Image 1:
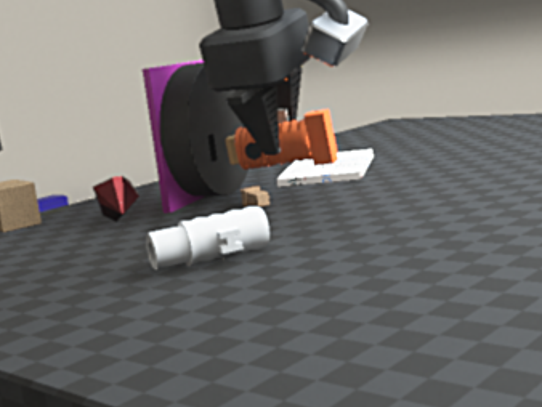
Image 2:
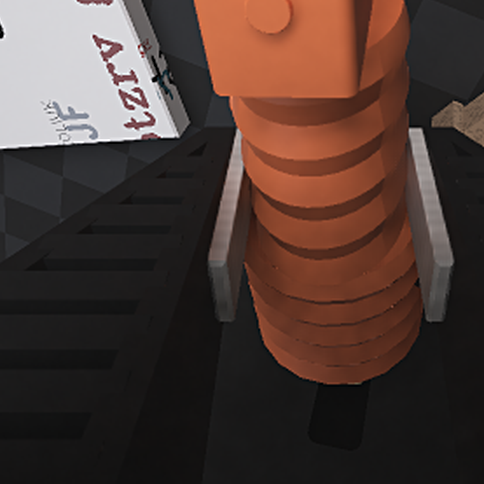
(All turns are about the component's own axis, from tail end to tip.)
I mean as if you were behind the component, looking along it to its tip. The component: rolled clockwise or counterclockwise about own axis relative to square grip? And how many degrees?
8° clockwise
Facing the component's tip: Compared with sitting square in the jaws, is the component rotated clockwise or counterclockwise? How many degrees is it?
8° counterclockwise
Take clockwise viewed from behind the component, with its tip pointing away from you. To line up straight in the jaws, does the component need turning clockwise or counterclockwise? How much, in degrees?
8° counterclockwise
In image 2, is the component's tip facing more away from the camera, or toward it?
Away
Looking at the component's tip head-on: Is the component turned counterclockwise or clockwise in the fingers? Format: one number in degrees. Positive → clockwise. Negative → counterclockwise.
-8
